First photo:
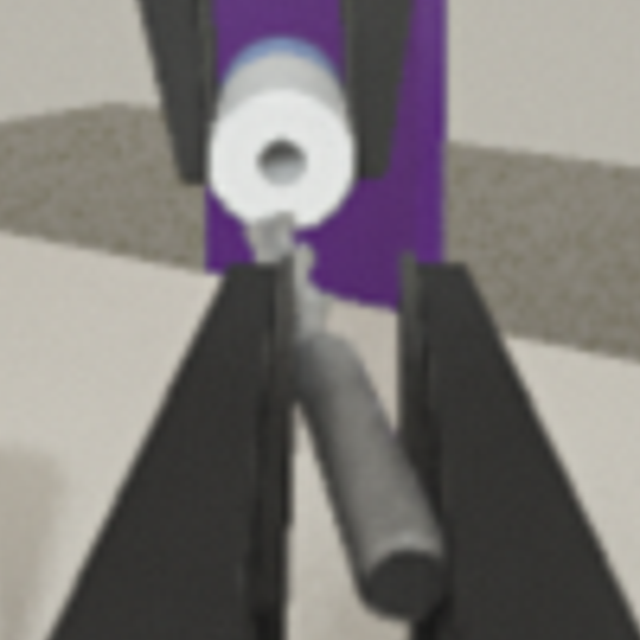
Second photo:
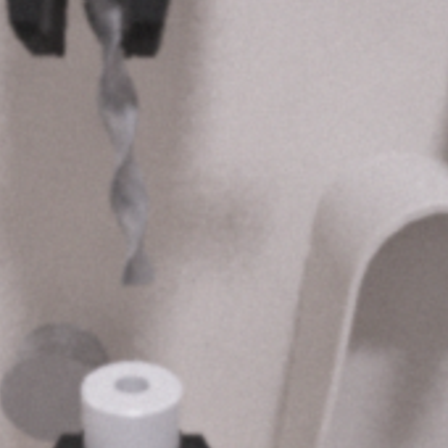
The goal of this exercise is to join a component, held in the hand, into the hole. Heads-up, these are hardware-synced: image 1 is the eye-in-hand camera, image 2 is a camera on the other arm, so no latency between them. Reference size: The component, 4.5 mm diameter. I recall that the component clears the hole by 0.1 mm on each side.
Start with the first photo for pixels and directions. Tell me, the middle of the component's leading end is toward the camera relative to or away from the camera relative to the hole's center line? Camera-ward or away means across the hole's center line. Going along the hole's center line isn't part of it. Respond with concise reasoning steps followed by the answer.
The first photo: leading end at (272, 225), hole at (281, 162)
The second photo: leading end at (138, 281), hole at (131, 384)
Let g be the gap along the axis, d the offset away from the first photo's camera, and s the offset to the right in the first photo
s ≈ -0.8 mm
In the first photo it looks 5.1 mm out along the axis: 0.29 g + 0.96 d + 0.01 s = 5.1
In the second photo it looks 12.5 mm out along the axis: 0.86 g + 0.51 d + 0.03 s = 12.5
Solving: g = 13.9 mm, d = 1.1 mm
So: away
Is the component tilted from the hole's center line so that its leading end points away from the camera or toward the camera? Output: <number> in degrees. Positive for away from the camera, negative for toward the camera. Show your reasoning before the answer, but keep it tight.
Leading end at (272, 225)
50 mm back along its center line: (368, 482)
If it were straight, that would be at (267, 550)
The difference has a component of 64.9 px toward the camera
At about 17.11 px/mm, that's 64.9 / 17.11 = 3.8 mm
Its back end leans asin(3.8 / 50) = 4° that way, so its leading end points away from the camera
So: +4
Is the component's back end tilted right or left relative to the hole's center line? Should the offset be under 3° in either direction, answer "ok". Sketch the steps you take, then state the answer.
Leading end at (272, 225)
50 mm back along its center line: (368, 482)
If it were straight, that would be at (267, 550)
The difference has a component of 99.9 px right
At about 19.96 px/mm, that's 99.9 / 19.96 = 5.0 mm
Its back end leans asin(5.0 / 50) = 6° that way, so its leading end points left
So: right
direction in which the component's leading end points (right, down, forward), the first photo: [-0.13, -0.32, 0.94]
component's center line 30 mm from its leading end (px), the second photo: (108, 29)
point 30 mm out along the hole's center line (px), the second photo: (131, 151)
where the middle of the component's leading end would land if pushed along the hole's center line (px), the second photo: (137, 380)
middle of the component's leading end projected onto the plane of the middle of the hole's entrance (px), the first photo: (273, 175)
